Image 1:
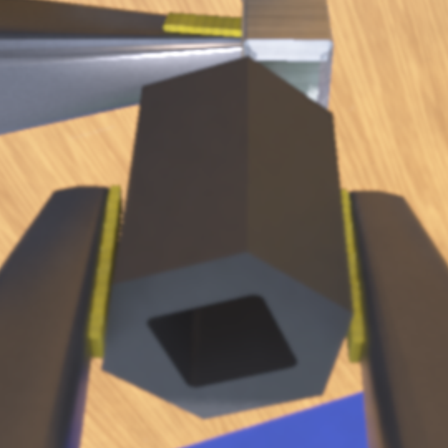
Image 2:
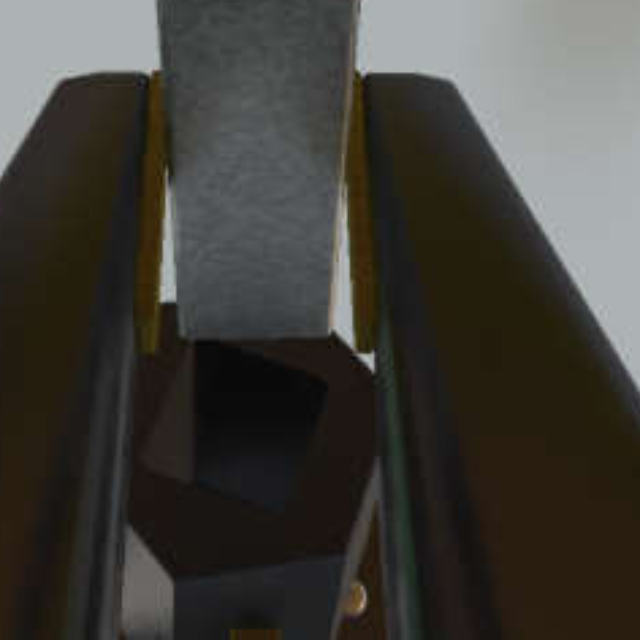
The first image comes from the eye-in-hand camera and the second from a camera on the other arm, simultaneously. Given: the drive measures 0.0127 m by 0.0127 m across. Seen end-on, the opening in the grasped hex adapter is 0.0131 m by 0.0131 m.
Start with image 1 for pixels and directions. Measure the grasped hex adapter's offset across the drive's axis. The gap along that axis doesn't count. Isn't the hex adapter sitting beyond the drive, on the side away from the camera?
Yes
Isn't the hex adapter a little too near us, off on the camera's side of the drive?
No
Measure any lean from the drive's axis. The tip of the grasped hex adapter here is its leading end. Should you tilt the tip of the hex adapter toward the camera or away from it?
away
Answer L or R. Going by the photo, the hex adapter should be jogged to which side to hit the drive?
R
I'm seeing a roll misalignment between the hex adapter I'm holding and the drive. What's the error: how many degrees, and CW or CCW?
21° CCW
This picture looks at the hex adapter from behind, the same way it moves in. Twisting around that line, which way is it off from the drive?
Counterclockwise.
